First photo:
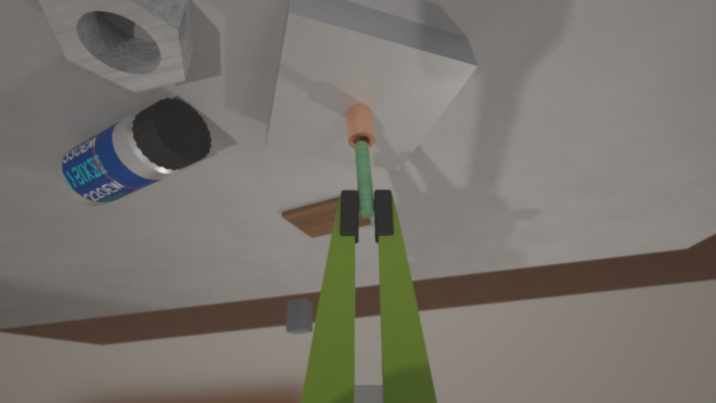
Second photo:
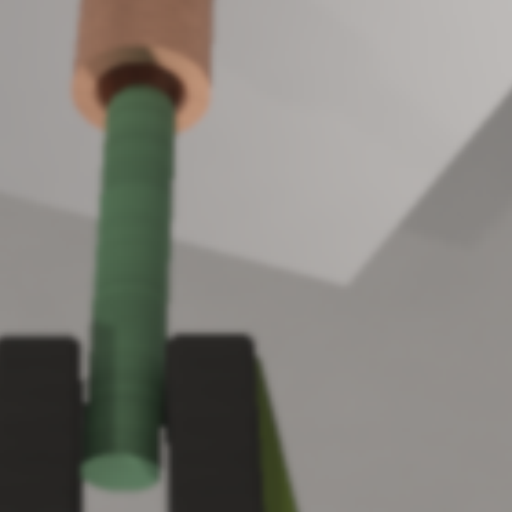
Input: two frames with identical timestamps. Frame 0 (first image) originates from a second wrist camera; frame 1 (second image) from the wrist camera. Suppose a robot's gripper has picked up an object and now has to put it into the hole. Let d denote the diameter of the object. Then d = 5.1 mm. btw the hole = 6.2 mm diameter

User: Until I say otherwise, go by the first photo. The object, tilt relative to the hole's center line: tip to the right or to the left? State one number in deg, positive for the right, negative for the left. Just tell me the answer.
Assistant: 0
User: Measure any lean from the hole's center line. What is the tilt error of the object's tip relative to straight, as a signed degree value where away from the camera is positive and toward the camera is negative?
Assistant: +2°
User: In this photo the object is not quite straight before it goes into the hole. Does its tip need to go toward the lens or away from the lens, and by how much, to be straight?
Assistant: Toward the lens, 2°
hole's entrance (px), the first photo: (361, 141)
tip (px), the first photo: (361, 142)
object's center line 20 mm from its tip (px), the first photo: (365, 186)
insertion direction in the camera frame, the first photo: [-0.07, -0.87, 0.49]
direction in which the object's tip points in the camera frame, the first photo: [-0.06, -0.85, 0.52]
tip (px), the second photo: (142, 94)
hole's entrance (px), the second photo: (140, 94)
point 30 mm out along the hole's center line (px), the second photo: (116, 456)
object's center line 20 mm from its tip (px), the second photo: (129, 331)
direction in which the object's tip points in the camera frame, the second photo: [0.06, -0.87, 0.50]
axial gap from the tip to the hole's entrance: 0 mm
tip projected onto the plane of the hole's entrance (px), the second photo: (142, 92)
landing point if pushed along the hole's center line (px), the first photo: (361, 141)
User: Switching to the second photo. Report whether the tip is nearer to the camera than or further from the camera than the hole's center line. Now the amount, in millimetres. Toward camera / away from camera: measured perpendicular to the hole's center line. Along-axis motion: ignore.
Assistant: 0 mm
